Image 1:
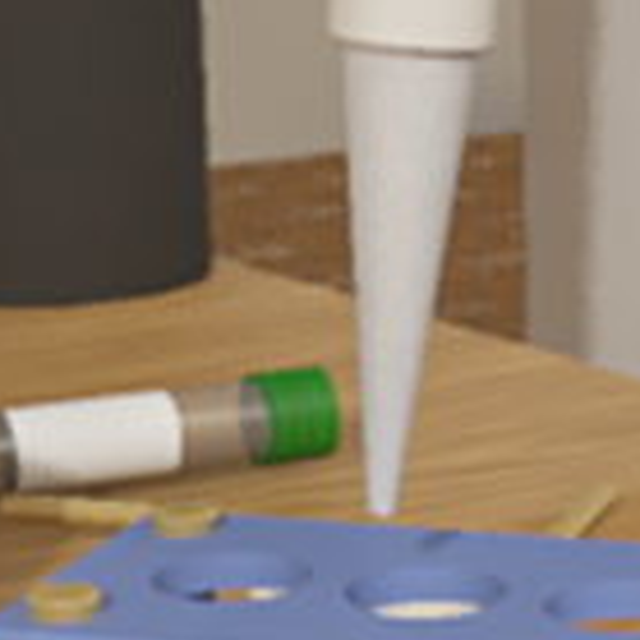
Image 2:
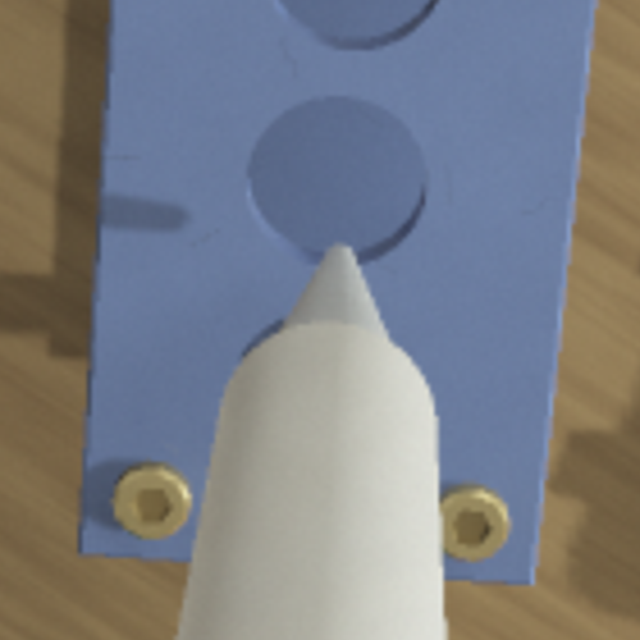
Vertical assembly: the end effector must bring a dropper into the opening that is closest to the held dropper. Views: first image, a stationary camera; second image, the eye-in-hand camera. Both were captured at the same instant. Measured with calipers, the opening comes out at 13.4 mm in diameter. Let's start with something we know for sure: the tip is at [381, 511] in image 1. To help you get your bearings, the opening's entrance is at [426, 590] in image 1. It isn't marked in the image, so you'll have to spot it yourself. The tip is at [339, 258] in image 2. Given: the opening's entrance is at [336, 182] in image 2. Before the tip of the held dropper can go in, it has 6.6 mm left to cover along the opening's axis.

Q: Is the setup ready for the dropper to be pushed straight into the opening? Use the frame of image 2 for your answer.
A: Not yet. Swing the dropper's rear end 5 degrees away from the viewer, pivoting on its tip. Move the dropper 3.6 mm toward the viewer. Then push it straight in.
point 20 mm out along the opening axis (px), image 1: [420, 350]
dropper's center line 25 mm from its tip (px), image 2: [332, 361]
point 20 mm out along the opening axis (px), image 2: [339, 277]
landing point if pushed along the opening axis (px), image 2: [338, 228]
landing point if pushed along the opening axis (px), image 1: [383, 589]
